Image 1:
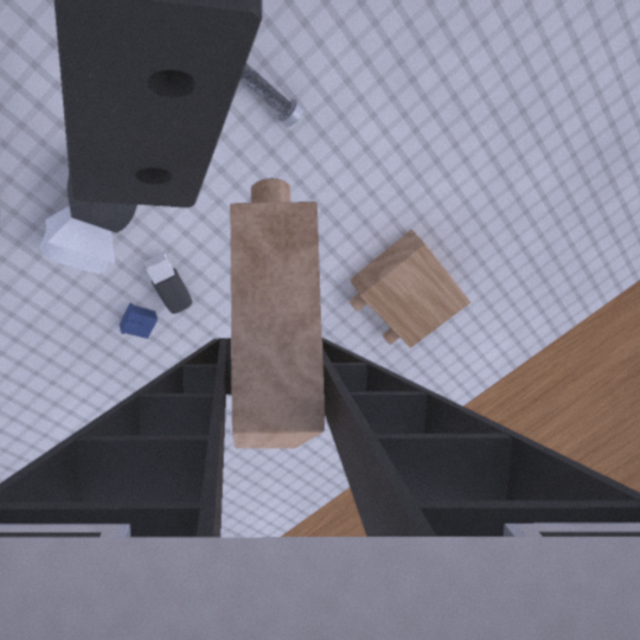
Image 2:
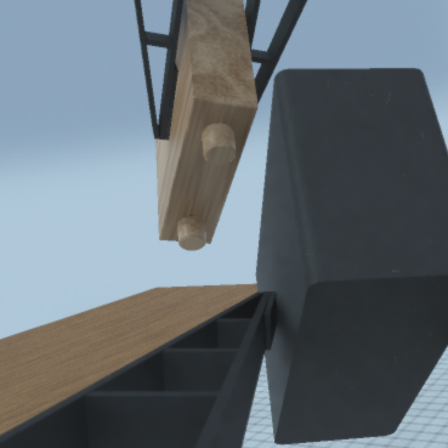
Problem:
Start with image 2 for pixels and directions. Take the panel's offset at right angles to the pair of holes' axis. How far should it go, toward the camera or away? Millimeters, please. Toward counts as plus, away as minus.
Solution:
+12.6 mm
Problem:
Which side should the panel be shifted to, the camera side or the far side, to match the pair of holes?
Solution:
The camera side, 12.6 mm.
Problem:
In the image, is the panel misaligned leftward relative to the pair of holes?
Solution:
Yes
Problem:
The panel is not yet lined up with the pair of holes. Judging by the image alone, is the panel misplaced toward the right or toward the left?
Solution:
Toward the left
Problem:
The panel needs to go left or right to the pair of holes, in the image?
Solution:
Right
